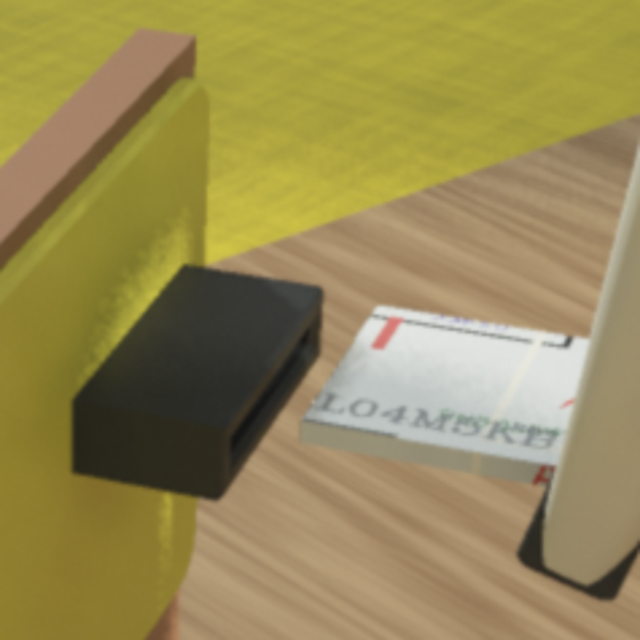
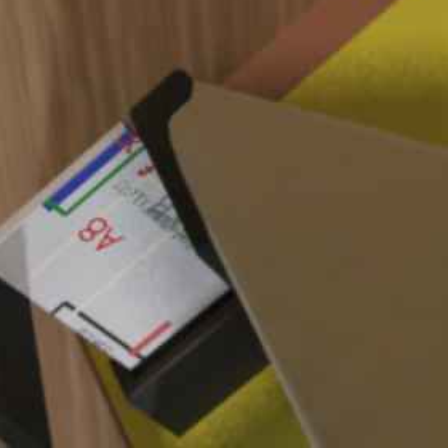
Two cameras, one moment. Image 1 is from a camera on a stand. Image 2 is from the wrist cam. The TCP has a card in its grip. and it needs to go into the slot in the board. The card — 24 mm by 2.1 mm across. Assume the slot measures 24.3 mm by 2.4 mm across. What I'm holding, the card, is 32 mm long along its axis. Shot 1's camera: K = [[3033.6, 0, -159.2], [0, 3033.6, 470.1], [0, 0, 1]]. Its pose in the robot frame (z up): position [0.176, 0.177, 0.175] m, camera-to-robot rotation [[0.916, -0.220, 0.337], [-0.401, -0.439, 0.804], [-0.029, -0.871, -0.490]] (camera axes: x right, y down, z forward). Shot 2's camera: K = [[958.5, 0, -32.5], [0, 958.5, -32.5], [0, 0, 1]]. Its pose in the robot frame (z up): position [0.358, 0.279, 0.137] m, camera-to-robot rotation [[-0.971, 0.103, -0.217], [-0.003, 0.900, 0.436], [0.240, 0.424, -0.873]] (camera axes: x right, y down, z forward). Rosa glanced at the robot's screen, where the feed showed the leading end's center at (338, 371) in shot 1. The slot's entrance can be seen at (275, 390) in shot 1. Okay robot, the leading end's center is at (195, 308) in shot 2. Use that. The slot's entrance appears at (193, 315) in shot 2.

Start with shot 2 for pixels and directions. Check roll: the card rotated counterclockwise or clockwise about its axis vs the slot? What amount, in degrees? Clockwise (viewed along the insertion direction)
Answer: 1 degree clockwise
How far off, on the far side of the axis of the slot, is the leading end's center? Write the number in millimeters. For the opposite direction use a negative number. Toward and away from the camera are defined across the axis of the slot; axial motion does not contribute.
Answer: -4.7
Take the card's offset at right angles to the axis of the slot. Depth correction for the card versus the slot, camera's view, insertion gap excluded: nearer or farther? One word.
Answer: farther
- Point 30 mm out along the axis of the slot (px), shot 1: (614, 451)
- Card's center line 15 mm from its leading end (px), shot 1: (510, 400)
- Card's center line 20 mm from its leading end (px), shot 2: (108, 238)
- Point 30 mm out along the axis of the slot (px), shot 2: (66, 212)
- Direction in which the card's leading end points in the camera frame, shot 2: [0.65, 0.60, 0.47]
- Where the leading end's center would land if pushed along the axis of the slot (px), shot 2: (220, 328)
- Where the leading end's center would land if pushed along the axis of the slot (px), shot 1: (269, 359)
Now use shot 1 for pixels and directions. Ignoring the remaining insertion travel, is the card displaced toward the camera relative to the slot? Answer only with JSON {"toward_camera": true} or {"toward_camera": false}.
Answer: {"toward_camera": true}
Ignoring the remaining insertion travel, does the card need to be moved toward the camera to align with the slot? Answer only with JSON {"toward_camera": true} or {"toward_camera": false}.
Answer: {"toward_camera": false}
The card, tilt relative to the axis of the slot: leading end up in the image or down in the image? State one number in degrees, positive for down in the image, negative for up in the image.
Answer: 0
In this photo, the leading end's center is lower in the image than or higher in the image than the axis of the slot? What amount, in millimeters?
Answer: 2.6 mm higher
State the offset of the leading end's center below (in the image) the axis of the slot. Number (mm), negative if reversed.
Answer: -2.6
